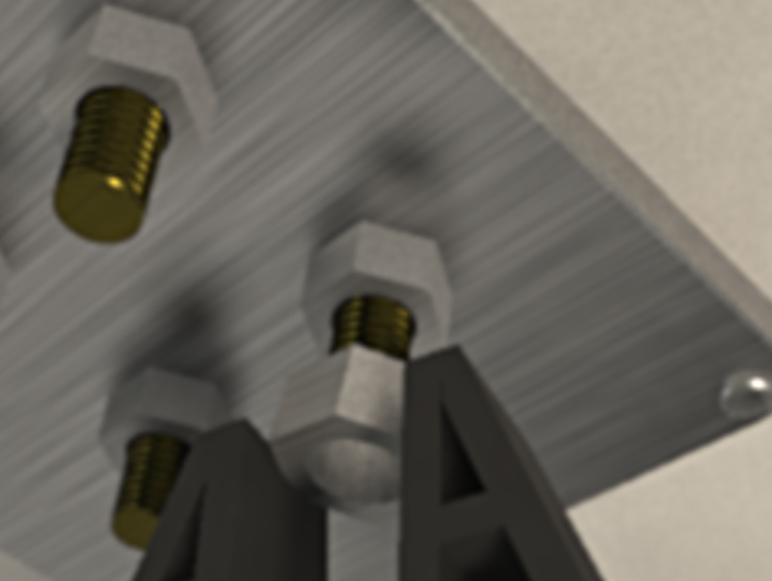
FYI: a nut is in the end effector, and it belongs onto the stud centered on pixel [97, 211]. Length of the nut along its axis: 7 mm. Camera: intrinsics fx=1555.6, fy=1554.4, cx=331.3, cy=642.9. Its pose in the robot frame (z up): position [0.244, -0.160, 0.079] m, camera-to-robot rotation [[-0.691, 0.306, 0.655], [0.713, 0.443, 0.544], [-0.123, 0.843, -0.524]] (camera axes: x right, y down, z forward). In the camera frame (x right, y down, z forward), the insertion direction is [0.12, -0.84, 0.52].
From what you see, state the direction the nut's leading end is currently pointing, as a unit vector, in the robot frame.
[-0.12, 0.02, -0.99]
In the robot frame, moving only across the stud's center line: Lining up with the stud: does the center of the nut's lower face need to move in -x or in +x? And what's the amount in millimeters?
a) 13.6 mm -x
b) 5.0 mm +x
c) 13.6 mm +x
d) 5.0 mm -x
c
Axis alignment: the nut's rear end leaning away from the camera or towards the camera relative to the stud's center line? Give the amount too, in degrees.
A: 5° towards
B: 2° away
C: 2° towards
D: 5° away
D
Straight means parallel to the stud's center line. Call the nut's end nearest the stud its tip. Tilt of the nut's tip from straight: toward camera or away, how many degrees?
Toward, 5°
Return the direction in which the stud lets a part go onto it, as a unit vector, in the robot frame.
[0.00, 0.00, -1.00]
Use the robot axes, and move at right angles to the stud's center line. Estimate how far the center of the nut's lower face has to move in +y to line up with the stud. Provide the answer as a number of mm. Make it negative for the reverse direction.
-21.2
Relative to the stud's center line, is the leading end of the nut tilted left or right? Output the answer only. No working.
Right
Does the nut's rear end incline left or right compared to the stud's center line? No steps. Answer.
Left
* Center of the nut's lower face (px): (376, 403)
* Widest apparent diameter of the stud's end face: 95 px
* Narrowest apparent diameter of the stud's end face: 67 px
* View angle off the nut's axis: 54°
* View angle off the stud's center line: 45°
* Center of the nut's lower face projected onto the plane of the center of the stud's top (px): (393, 282)
